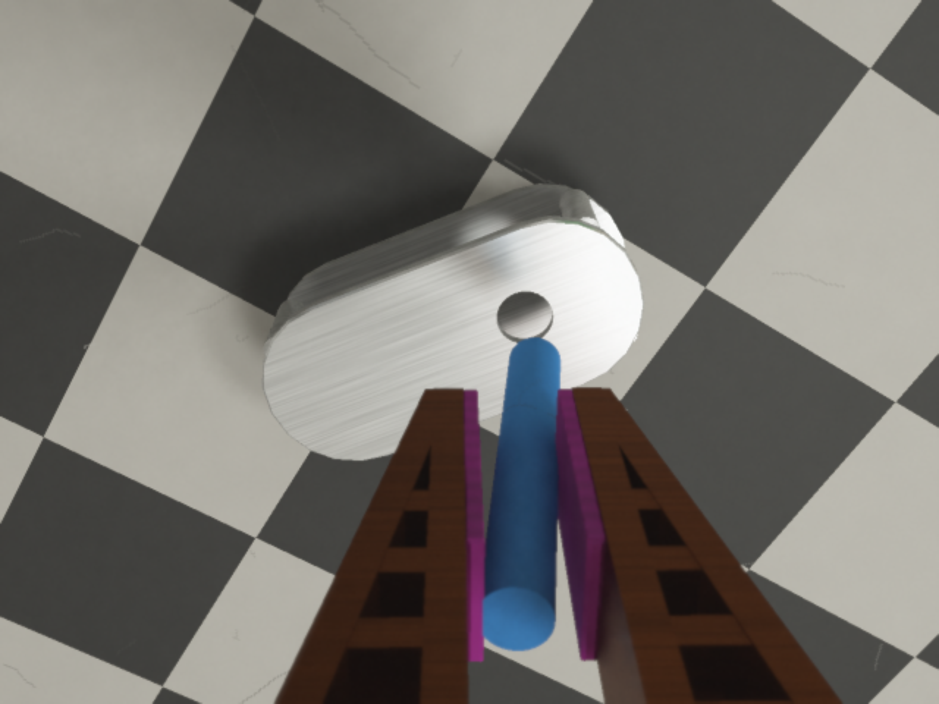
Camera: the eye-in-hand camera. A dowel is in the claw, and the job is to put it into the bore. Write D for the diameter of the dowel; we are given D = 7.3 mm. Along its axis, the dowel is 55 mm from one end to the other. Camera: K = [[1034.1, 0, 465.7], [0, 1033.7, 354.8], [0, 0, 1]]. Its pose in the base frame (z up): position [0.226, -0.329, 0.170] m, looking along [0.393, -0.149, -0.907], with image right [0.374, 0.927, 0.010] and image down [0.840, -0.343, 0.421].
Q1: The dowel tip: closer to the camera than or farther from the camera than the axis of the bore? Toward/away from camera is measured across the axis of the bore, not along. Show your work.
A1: Leading end at [534, 361], bore at [525, 317]
Gap along the axis ≈ 19.2 mm
Pushed straight in, it lands at [526, 308]
Its miss has a component of 8.8 px closer to the camera
Scale that way ≈ 5.89 px/mm
Offset = 8.8 / 5.89 = 1.5 mm
Final answer: Closer

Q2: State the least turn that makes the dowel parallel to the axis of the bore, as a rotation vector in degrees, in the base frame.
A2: [-5, 2, 0]

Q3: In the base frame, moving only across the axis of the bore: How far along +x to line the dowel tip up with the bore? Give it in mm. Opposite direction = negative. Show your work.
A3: Move right ≈ -0.4 mm, along [0.21, 0.98, 0.00]
Move farther from the camera ≈ 1.5 mm, along [0.98, -0.21, 0.00]
x: -0.4 × 0.21 + 1.5 × 0.98 = 1.4 mm
Final answer: 1.4

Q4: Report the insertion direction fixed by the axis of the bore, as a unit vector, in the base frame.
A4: [0.00, 0.00, -1.00]

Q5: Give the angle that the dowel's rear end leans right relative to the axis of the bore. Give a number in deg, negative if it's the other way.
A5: -6

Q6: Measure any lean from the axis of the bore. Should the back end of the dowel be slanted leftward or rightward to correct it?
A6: It should be slanted rightward.

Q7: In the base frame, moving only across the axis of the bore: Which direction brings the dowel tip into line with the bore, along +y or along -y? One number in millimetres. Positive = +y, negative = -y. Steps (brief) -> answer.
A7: Move right ≈ -0.4 mm, along [0.21, 0.98, 0.00]
Move farther from the camera ≈ 1.5 mm, along [0.98, -0.21, 0.00]
y: -0.4 × 0.98 + 1.5 × -0.21 = -0.7 mm
Final answer: -0.7

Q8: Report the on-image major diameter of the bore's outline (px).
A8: 57 px

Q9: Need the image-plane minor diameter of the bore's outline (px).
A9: 52 px

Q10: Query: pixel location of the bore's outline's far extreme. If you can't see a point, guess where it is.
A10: [529, 343]

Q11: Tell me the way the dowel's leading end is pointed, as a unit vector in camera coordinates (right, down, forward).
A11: [0.09, -0.42, 0.90]

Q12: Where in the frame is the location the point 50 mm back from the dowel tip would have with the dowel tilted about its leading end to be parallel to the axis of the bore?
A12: [571, 583]
